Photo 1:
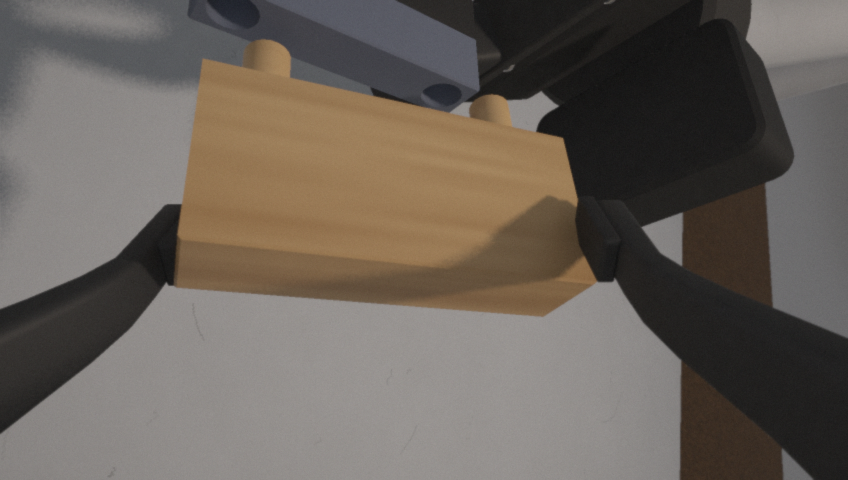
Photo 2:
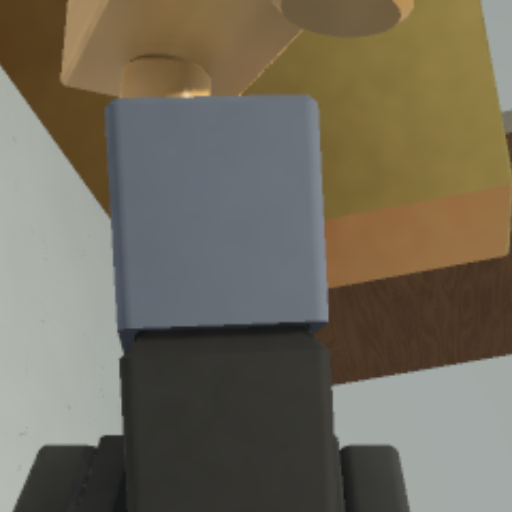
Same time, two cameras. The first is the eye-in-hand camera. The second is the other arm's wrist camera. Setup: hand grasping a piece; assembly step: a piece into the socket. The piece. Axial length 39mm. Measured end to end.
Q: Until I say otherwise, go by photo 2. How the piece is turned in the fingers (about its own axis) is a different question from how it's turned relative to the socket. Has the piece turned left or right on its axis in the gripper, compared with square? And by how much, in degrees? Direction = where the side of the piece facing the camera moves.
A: left, 23°
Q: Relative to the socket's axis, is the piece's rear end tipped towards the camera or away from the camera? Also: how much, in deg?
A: away, 3°
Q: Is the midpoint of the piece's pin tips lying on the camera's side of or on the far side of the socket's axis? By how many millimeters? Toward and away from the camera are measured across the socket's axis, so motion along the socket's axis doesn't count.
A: camera's side, 6.1 mm
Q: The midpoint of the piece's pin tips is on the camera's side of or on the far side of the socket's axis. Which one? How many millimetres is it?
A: camera's side, 6.1 mm
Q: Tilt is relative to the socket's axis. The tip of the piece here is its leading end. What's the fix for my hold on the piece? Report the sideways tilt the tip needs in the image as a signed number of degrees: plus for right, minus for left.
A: 8°
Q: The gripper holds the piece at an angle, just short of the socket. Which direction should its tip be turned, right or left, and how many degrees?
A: Right, 8 degrees
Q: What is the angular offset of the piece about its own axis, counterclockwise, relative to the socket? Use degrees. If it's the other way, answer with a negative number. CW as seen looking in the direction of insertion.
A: +13
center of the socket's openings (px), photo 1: (349, 58)
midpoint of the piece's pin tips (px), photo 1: (386, 82)
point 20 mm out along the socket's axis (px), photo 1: (347, 161)
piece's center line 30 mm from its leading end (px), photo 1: (395, 232)
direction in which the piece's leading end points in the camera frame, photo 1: [-0.08, -0.88, 0.47]
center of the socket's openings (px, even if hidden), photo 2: (195, 201)
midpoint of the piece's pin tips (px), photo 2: (226, 126)
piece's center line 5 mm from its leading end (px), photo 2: (233, 52)
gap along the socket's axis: 3.6 mm
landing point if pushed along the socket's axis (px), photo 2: (229, 181)
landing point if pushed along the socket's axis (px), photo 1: (385, 64)
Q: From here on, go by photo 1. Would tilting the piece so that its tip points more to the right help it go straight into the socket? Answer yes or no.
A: yes
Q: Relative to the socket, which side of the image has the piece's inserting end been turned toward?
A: Left
